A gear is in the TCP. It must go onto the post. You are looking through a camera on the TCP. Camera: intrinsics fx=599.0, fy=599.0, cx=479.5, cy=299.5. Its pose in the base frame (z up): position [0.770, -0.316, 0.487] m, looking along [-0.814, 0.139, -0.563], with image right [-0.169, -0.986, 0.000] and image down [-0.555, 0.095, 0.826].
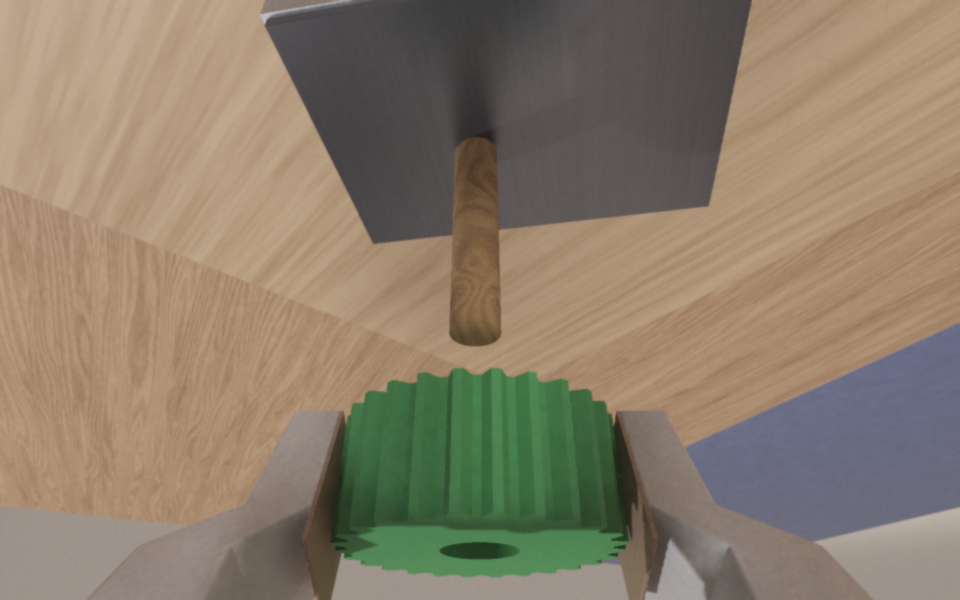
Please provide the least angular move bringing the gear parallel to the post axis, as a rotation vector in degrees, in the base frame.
[0, 0, 0]

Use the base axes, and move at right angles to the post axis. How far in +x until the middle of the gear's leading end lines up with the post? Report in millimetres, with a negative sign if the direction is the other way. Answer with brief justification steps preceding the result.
Move right ≈ -1.0 mm, along [-0.17, -0.98, 0.00]
Move away from the camera ≈ -0.8 mm, along [-0.98, 0.17, 0.00]
x: -1.0 × -0.17 + -0.8 × -0.98 = 1.0 mm
Final answer: 1.0

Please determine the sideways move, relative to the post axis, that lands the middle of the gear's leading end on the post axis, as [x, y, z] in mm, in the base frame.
[1.0, 0.8, 0.0]

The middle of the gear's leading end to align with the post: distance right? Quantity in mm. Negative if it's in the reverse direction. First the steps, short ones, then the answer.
Leading end at [479, 428], post at [475, 333]
Gap along the axis ≈ 20.7 mm
Pushed straight on, it lands at [479, 335]
Its miss has a component of 4.7 px right
Scale that way ≈ 4.74 px/mm
Offset = 4.7 / 4.74 = 1.0 mm
Final answer: -1.0

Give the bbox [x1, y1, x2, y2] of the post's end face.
[449, 319, 501, 346]

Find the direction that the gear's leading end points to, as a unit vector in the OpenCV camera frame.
[0.00, -0.83, 0.56]

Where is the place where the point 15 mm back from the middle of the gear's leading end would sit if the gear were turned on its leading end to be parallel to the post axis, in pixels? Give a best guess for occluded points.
[479, 508]
